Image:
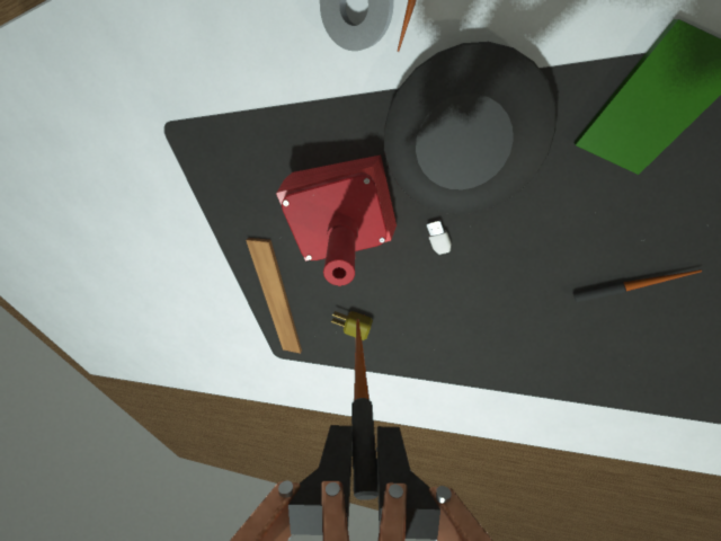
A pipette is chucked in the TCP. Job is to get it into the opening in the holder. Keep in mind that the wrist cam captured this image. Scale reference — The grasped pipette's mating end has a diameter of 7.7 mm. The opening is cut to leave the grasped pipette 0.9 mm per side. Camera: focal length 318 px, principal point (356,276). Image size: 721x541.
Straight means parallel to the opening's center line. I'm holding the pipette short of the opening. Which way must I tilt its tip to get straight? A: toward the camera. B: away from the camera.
B

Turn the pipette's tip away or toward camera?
away

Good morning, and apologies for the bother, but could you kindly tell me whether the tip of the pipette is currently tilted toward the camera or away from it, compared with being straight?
Toward

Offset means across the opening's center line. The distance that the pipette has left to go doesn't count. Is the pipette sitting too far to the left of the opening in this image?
No

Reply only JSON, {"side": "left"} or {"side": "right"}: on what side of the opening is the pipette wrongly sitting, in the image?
{"side": "right"}

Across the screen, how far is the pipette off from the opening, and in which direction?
12.5 mm to the right

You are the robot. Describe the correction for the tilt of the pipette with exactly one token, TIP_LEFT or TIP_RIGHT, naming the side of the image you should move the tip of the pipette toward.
TIP_RIGHT

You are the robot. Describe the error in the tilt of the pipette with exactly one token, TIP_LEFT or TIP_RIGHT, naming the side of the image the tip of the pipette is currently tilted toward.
TIP_LEFT

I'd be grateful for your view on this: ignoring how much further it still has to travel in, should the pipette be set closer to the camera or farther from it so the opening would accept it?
closer
